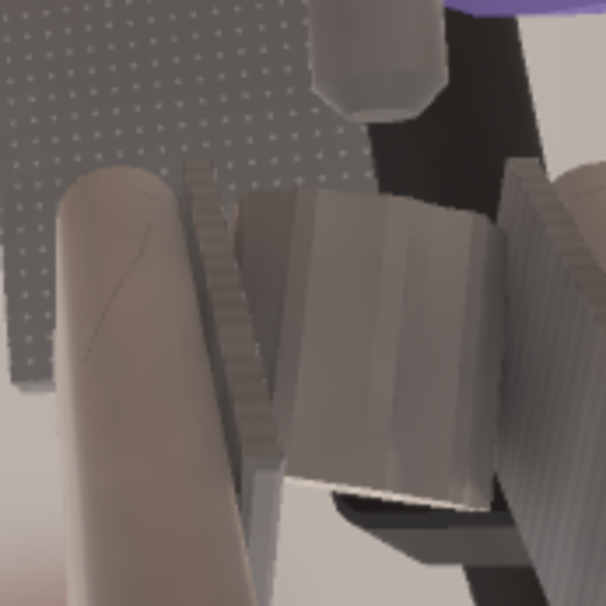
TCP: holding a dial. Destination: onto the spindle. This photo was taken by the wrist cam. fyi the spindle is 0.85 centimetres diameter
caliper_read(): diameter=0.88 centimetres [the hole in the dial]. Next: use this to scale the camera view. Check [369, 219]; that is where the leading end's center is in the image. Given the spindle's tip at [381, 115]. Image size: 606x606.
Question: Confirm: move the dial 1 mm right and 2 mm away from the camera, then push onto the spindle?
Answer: Not yet. That move goes the wrong way. Tilt the dial's tail end 9 degrees right and 3 degrees away from the camera, pivoting on its leading end. Shift the dial 1 mm right and 2 mm toward the camera. Then slide it straight on.
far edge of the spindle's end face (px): [381, 122]
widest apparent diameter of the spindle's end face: 73 px
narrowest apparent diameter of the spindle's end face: 14 px
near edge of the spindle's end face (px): [381, 108]
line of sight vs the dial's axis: 80 degrees
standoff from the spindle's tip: 6 mm
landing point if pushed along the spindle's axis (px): [363, 121]
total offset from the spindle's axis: 2 mm
